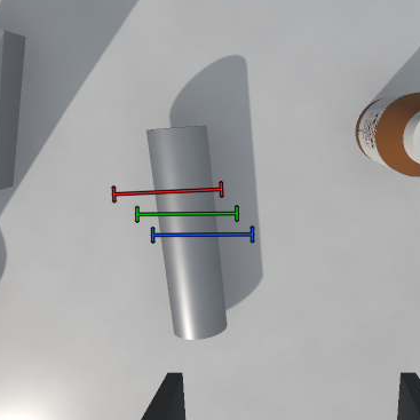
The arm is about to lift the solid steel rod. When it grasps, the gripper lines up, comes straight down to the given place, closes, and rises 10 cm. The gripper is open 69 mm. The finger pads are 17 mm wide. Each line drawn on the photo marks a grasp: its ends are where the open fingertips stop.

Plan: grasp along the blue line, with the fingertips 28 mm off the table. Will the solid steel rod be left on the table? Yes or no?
Yes
